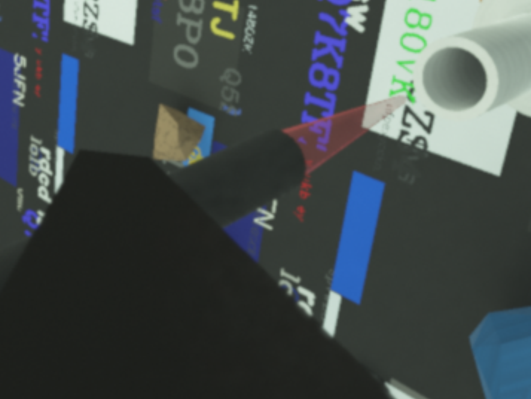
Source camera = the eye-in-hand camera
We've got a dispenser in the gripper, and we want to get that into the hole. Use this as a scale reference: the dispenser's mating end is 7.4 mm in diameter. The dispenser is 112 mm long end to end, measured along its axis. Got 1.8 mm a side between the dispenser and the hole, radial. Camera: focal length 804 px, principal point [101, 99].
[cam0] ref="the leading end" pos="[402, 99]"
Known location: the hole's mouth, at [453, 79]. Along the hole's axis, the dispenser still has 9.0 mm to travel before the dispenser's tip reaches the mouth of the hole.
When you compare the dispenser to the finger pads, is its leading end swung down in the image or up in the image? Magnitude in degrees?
4° up
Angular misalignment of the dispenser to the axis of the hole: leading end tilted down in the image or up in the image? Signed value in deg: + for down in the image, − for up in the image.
-3
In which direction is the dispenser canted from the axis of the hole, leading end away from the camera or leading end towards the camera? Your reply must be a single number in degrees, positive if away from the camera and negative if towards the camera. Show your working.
Leading end at [402, 99]
30 mm back along its center line: [292, 153]
If it were straight, that would be at [295, 139]
The difference has a component of 8.1 px away from the camera
At about 5.83 px/mm, that's 8.1 / 5.83 = 1.4 mm
Its rear end leans asin(1.4 / 30) = 3° that way, so its leading end points towards the camera
So: -3
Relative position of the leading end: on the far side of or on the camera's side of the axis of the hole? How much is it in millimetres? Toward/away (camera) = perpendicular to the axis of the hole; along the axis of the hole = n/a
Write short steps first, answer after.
Leading end at [402, 99], hole at [453, 79]
Gap along the axis ≈ 9.0 mm
Pushed straight in, it lands at [428, 89]
Its miss has a component of 27.3 px away from the camera
Scale that way ≈ 5.71 px/mm
Offset = 27.3 / 5.71 = 4.8 mm
So: 4.8 mm to the far side
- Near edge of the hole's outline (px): [484, 67]
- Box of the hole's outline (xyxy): [422, 46, 487, 111]
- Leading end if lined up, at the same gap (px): [428, 89]
